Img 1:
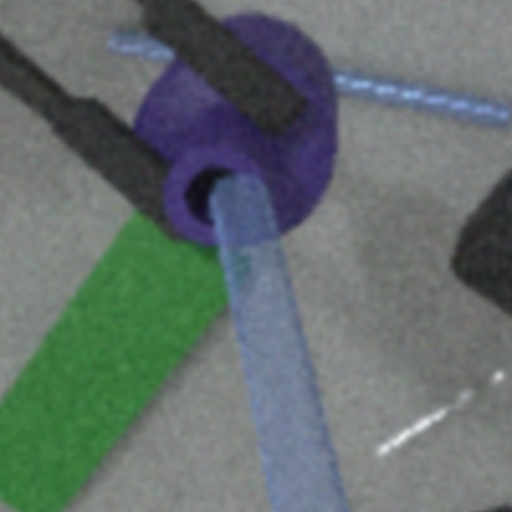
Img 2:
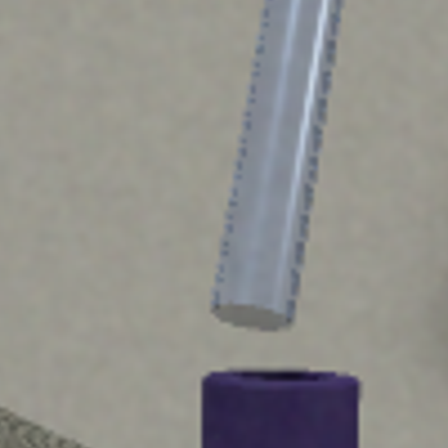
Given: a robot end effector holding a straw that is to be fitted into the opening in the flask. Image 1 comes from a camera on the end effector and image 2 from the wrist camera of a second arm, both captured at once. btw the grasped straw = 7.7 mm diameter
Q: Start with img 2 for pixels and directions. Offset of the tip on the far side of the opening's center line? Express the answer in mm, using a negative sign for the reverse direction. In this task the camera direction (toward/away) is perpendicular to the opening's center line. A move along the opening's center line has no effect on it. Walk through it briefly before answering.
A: Img 2: tip at (251, 317), opening at (281, 375)
Img 1: tip at (239, 198), opening at (216, 196)
Let g be the gap along the axis, d the offset away from img 2's camera, and s the offset to the right in img 2
s ≈ -2.8 mm
In img 2 it looks 5.3 mm out along the axis: 1.0 g + 0.09 d = 5.3
In img 1 it looks 3.0 mm across the axis (right is positive): 0.94 d - 0.35 s = 3.0
Solving: g = 5.1 mm, d = 2.1 mm
Answer: 2.1

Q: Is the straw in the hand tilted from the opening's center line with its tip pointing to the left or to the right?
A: Left

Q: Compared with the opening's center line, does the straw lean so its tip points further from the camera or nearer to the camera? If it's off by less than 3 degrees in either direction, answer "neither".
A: Nearer
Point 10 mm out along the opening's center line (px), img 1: (210, 213)
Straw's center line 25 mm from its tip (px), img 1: (263, 305)
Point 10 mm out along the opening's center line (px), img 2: (283, 264)
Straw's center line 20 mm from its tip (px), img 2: (283, 120)
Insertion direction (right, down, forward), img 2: [-0.02, 0.99, 0.11]
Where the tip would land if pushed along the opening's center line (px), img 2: (250, 373)
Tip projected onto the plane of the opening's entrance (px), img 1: (241, 190)

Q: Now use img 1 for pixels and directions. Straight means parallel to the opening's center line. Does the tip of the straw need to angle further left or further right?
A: Further right

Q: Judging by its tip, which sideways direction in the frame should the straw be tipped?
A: Right
